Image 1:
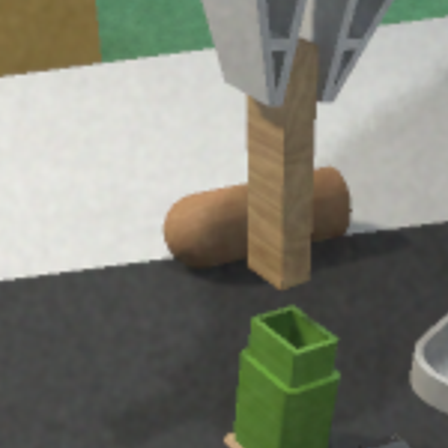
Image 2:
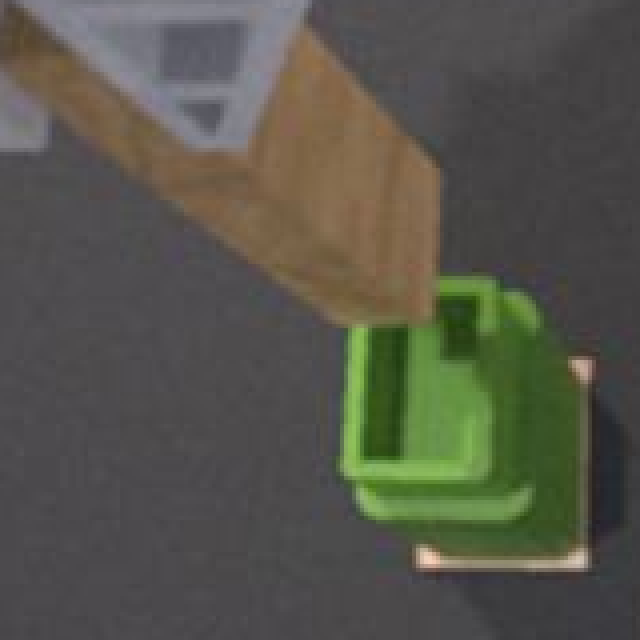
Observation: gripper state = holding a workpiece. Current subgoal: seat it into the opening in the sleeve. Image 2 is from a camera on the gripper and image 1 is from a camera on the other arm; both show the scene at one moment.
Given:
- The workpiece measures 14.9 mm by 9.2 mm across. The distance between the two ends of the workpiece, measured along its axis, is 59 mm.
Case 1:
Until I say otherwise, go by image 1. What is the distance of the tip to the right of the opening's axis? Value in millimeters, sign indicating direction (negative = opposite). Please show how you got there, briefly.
Tip at [278, 273], opening at [294, 328]
Gap along the axis ≈ 12.2 mm
Pushed straight in, it lands at [274, 313]
Its miss has a component of 22.1 px to the left
Scale that way ≈ 3.68 px/mm
Offset = 22.1 / 3.68 = 6.0 mm
Answer: -6.0
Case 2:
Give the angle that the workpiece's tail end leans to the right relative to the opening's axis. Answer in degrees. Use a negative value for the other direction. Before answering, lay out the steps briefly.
Tip at [278, 273]
30 mm back along its center line: [280, 165]
If it were straight, that would be at [291, 163]
The difference has a component of 10.4 px to the left
At about 4.08 px/mm, that's 10.4 / 4.08 = 2.5 mm
Its tail end leans asin(2.5 / 30) = 5° that way, so its tip points to the right
Answer: -5
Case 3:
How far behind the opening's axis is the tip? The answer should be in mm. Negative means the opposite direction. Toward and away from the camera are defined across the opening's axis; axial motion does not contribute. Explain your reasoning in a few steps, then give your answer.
Image 1: tip at [278, 273], opening at [294, 328]
Image 2: tip at [391, 249], opening at [419, 377]
Let g be the gap along the axis, d the offset away from image 1's camera, and s the offset to the right in image 1
s ≈ -6.0 mm
In image 1 it looks 14.0 mm out along the axis: 0.86 g + 0.51 d + 0.01 s = 14.0
In image 2 it looks -6.6 mm across the axis (down is positive): -1.0 d - 0.06 s = -6.6
Solving: g = 12.2 mm, d = 7.0 mm
Answer: 7.0
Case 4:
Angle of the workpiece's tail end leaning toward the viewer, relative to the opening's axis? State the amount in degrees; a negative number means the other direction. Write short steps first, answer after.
If it were straight, the workpiece would be seen about 63° from end-on
It's seen about 59° from end-on
Its tail end leans 63 - 59 = 4° toward the viewer, so its tip points away from the viewer
Answer: 4
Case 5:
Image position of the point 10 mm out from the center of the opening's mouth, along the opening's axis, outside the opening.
[298, 295]
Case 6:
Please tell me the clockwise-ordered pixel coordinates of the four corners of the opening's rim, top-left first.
[258, 319], [292, 309], [331, 338], [297, 349]
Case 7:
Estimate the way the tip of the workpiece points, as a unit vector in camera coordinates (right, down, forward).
[0.00, 0.74, 0.67]
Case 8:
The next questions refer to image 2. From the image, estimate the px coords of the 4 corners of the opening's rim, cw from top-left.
[369, 294], [480, 293], [472, 462], [358, 461]
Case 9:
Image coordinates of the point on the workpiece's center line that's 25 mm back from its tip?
[280, 150]
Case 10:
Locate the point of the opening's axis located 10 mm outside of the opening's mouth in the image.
[392, 350]
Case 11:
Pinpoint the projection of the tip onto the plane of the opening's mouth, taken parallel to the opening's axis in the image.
[423, 288]
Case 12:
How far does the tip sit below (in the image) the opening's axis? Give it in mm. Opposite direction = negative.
-9.2
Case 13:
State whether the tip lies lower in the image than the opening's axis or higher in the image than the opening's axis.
higher
